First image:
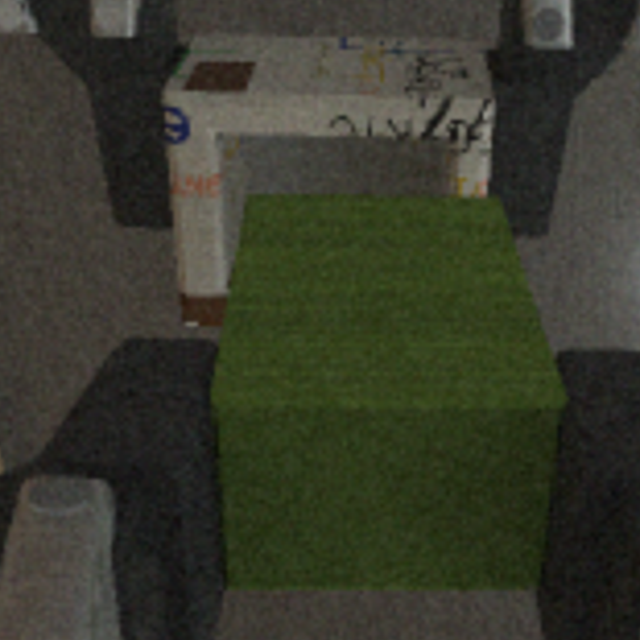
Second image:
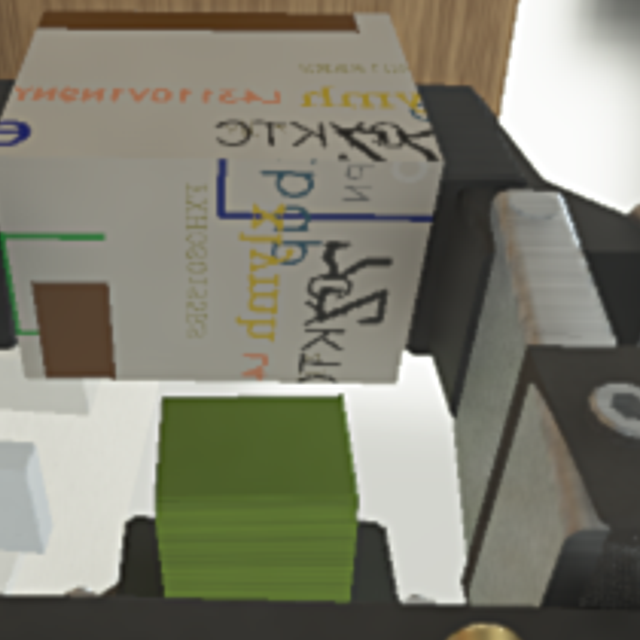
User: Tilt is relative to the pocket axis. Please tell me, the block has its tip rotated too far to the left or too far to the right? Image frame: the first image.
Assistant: Too far to the left.
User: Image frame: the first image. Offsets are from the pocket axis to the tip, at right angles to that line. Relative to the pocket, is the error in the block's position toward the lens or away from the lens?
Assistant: Toward the lens
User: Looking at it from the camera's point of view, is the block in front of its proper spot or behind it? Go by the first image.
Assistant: front
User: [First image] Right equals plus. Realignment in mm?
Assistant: -6.0 mm
